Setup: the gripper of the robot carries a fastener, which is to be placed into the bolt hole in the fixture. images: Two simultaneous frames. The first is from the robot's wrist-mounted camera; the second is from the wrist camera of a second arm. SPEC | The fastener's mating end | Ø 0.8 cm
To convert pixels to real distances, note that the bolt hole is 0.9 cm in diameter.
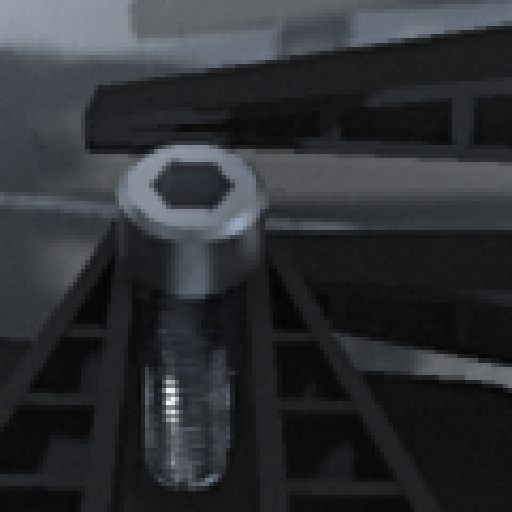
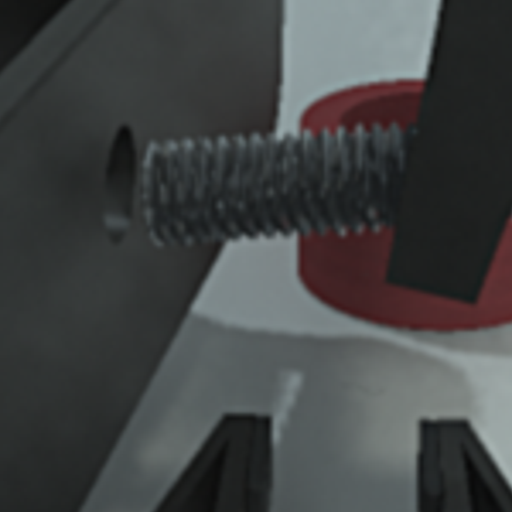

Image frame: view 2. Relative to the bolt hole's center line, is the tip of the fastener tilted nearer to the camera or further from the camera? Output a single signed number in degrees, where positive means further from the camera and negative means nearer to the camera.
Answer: 1

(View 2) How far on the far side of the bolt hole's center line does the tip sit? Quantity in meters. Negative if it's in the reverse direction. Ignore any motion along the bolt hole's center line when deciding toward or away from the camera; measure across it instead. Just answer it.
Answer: -0.0008

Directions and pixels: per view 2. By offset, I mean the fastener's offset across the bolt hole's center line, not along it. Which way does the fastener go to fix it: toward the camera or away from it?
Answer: Away from the camera, 0.8 mm.
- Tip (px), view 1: [185, 460]
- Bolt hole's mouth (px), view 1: [173, 482]
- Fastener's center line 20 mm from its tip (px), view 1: [189, 311]
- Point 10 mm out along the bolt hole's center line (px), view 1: [181, 402]
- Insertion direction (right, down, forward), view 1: [-0.08, 0.86, 0.50]
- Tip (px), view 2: [153, 194]
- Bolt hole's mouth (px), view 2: [120, 184]
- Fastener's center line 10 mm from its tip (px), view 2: [286, 184]
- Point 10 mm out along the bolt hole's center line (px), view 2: [252, 196]
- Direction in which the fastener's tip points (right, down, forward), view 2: [-0.99, 0.06, 0.16]
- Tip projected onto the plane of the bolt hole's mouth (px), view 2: [117, 191]
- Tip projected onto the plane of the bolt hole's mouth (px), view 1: [183, 482]
